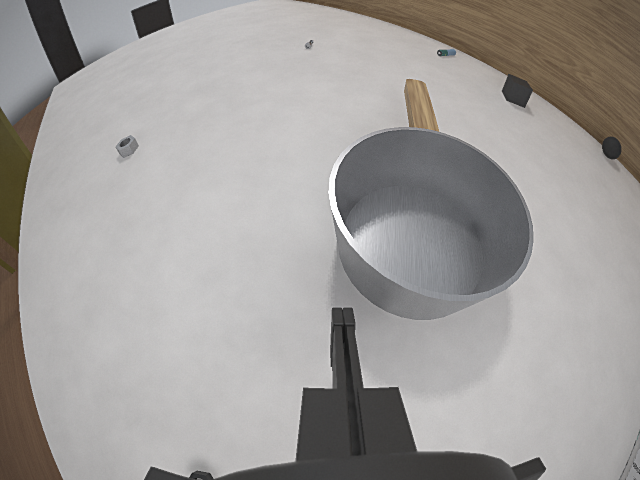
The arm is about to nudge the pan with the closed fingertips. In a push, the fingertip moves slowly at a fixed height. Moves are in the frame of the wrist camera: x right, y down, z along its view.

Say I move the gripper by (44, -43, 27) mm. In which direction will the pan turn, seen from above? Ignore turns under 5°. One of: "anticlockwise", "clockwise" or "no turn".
no turn

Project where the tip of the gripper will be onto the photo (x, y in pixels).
(408, 246)

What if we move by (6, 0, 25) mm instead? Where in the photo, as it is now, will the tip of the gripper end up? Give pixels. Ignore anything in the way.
(348, 316)

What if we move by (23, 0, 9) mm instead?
(380, 323)
